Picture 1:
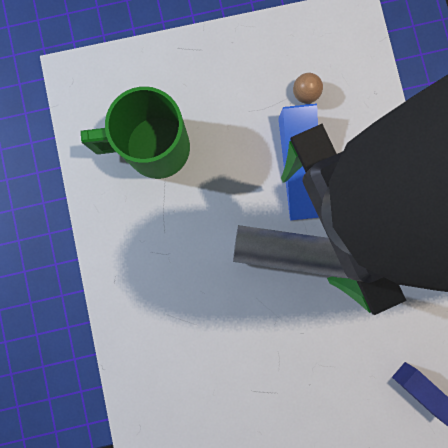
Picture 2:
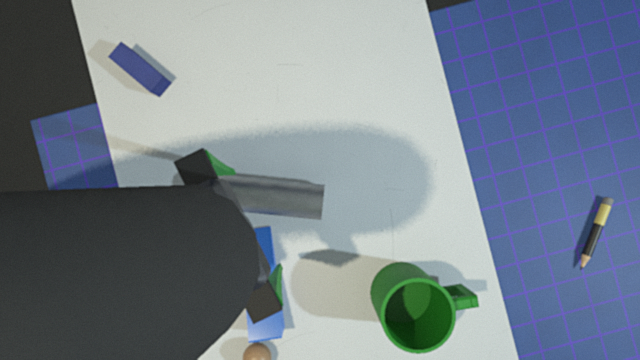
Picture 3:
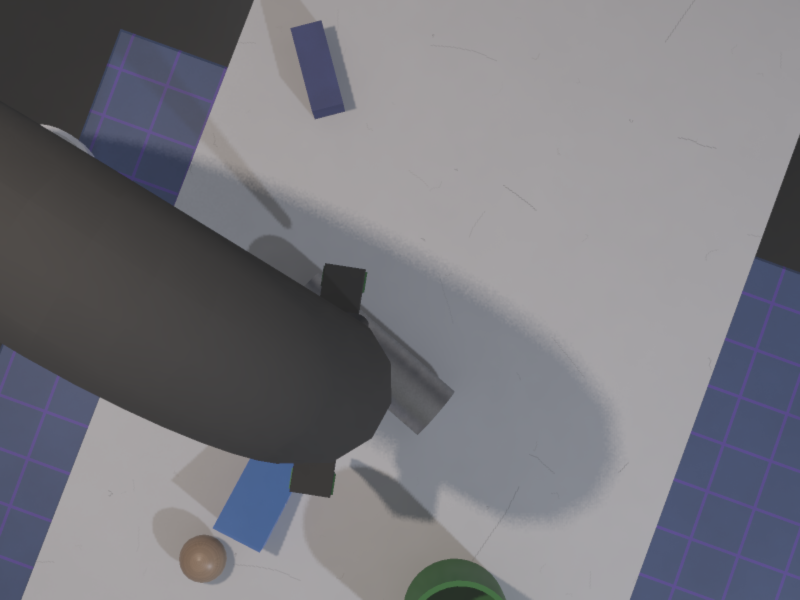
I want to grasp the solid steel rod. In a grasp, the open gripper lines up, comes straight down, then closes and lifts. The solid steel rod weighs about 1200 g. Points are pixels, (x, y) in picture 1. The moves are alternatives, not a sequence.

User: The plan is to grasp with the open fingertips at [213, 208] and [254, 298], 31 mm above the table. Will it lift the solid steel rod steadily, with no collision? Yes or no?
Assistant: No

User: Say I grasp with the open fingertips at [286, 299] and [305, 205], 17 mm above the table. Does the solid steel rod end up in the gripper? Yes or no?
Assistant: Yes
